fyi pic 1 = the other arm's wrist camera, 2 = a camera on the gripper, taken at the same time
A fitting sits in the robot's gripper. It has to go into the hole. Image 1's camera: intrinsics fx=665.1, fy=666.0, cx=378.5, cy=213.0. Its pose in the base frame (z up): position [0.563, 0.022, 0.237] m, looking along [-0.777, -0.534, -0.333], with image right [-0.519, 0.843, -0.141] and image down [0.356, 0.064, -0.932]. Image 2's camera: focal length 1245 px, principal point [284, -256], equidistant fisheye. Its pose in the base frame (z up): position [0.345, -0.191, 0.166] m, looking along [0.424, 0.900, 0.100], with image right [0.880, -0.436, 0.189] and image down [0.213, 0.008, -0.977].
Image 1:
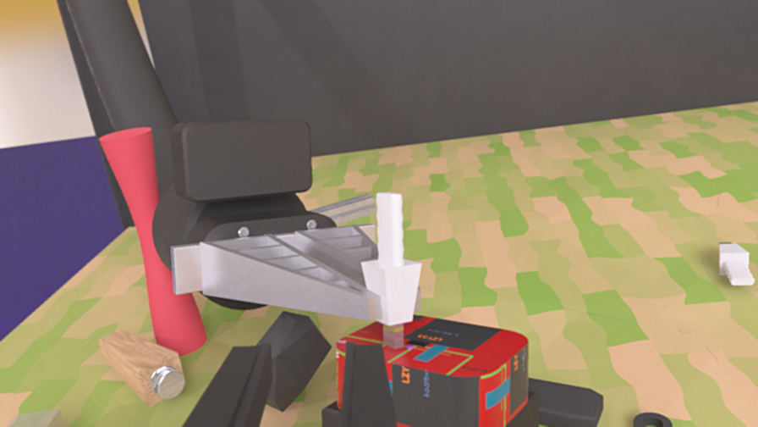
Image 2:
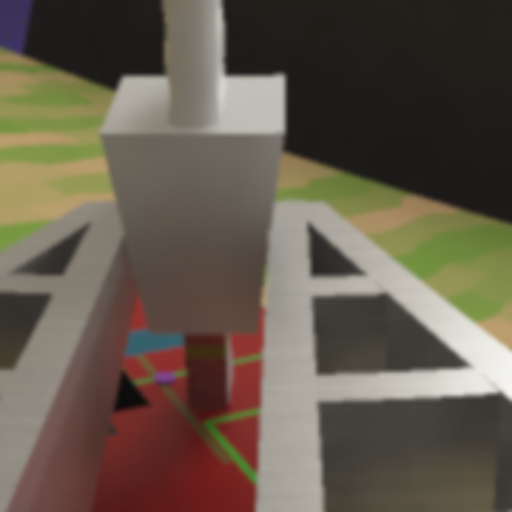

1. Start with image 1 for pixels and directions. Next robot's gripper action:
Turn the fitting 26° counterclockwise, as seen from its rear end. Shift the fitting 8.4 mm right and 4.2 mm away from the camera. Then slide it straight in.

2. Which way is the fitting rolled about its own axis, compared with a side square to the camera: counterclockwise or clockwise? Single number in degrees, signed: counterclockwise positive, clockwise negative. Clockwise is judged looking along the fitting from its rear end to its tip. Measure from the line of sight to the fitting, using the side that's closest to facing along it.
32
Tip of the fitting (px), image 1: [393, 345]
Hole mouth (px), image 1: [417, 343]
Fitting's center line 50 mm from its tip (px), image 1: [389, 202]
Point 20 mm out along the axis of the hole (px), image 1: [417, 288]
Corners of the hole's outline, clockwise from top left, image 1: [404, 343], [411, 339], [430, 343], [424, 347]
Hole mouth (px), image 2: [112, 390]
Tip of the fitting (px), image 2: [210, 393]
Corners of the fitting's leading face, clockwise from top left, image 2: [193, 374], [232, 374], [229, 412], [188, 412]
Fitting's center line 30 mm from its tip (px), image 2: [197, 95]
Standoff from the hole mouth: 0.6 mm
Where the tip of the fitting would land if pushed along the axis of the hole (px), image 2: [211, 398]
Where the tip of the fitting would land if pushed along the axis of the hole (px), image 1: [393, 347]
